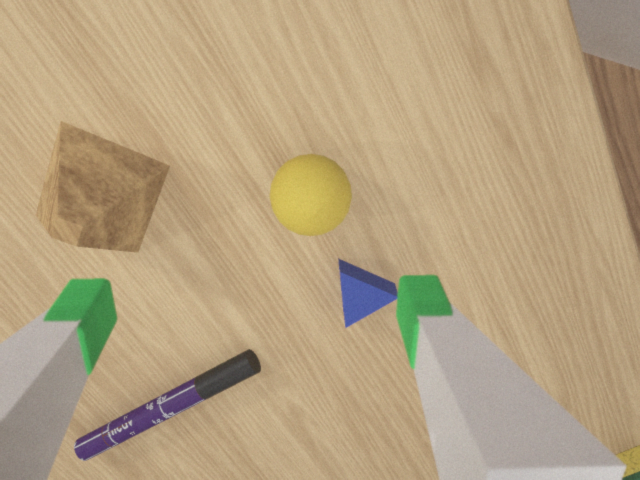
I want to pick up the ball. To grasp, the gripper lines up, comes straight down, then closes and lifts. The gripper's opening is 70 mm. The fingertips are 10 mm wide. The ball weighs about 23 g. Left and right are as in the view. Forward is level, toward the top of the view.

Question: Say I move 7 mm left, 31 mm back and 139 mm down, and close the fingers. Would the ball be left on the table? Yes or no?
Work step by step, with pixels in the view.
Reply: Open fingertips: (194, 199) and (333, 198)
Their height above the table: 26 mm
Way in: a finger hits the ball at (336, 209).
Answer: Yes

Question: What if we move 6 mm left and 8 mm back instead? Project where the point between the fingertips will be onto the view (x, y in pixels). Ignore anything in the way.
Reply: (236, 325)

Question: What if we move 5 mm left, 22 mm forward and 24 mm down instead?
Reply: (240, 180)

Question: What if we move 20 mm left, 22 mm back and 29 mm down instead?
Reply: (203, 306)

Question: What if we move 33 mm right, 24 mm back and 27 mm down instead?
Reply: (370, 311)
